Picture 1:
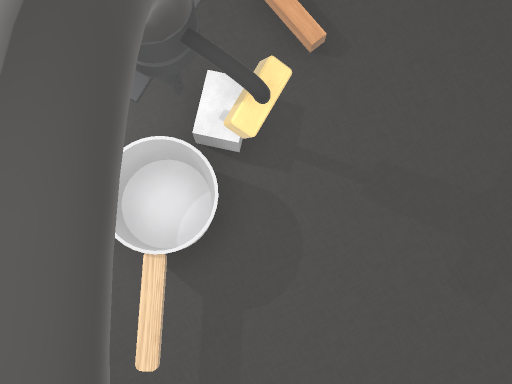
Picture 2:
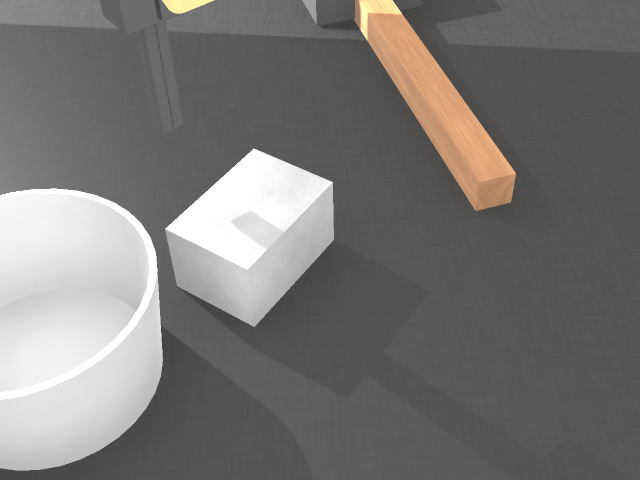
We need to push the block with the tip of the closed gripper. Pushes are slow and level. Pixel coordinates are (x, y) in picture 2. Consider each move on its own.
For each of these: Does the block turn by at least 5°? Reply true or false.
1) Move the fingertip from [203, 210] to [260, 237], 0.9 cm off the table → true
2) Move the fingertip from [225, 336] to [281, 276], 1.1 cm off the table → true
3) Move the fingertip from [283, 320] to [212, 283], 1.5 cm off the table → true
